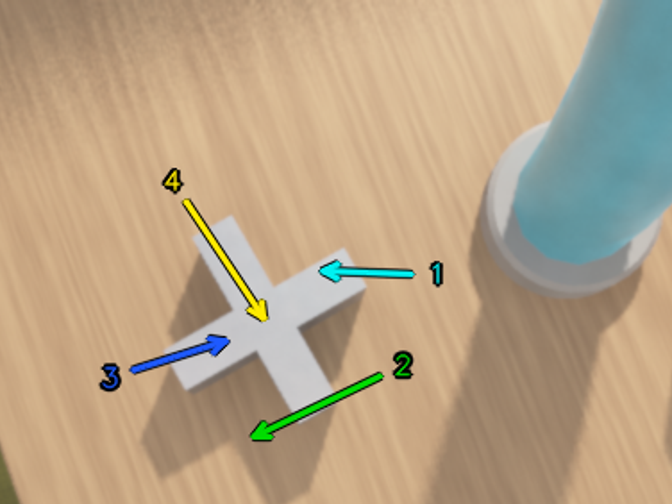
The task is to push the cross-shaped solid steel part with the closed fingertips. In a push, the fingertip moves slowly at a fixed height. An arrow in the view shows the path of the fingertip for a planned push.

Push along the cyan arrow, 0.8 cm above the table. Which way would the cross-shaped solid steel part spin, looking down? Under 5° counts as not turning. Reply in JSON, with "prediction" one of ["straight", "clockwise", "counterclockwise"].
{"prediction": "counterclockwise"}
